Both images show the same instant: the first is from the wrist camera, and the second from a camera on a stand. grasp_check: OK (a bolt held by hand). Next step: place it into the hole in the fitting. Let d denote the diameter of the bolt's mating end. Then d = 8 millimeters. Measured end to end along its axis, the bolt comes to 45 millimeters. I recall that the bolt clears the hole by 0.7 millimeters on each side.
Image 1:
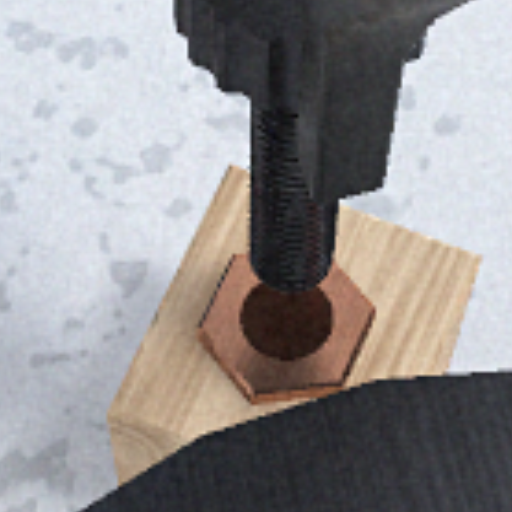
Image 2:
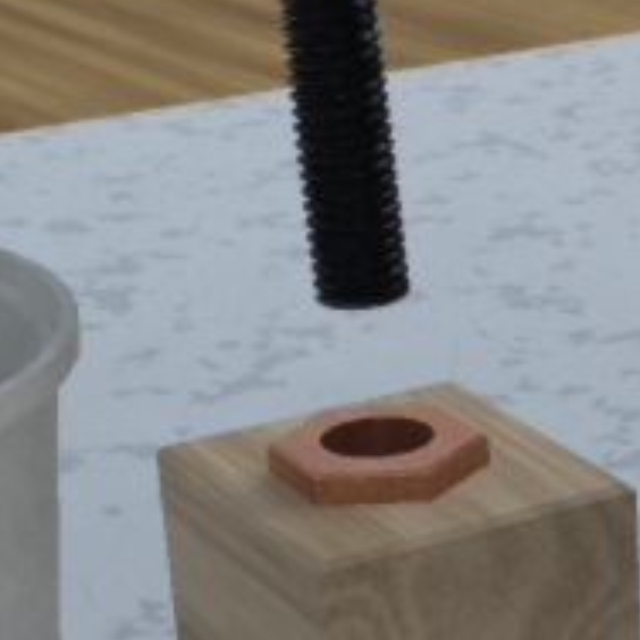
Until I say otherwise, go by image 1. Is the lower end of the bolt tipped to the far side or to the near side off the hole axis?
Near side
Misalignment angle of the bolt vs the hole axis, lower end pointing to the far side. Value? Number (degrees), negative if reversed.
-2
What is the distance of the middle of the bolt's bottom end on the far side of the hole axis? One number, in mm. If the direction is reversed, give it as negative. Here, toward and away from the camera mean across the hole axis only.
0.4
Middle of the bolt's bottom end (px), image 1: [291, 258]
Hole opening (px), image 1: [286, 317]
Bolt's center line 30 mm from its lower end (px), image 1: [300, 65]
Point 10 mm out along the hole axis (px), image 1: [290, 272]
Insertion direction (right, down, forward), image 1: [0.06, 0.34, 0.94]
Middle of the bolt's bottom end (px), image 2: [363, 296]
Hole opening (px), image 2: [377, 436]
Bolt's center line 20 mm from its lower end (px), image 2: [333, 52]
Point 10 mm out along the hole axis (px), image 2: [368, 322]
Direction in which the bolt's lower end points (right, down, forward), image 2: [0.05, 0.92, 0.40]
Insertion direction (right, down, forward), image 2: [0.01, 0.91, 0.41]
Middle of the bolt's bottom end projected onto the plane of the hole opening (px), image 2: [374, 436]
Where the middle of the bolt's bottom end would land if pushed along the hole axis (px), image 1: [287, 314]
